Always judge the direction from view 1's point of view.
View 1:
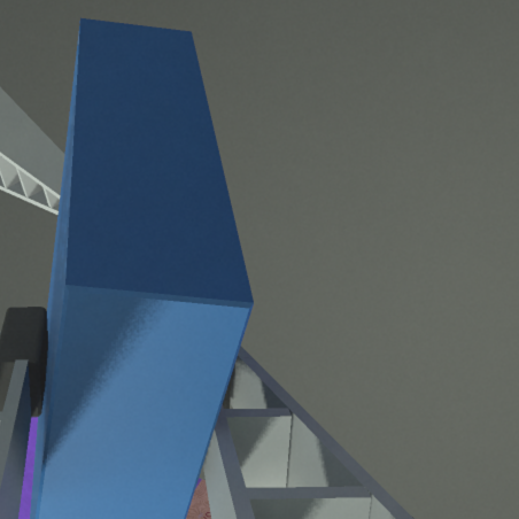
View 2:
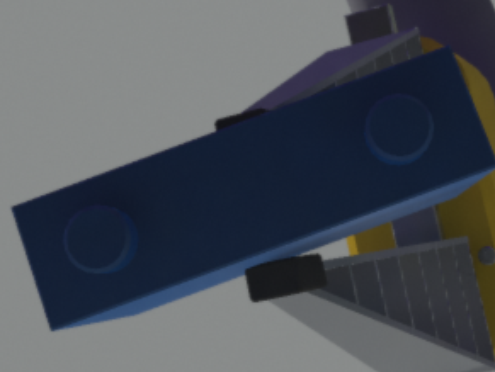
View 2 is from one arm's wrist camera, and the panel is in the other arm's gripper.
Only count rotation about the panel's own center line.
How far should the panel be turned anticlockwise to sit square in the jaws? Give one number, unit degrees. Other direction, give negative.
8
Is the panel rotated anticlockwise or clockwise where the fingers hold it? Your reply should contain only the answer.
Clockwise
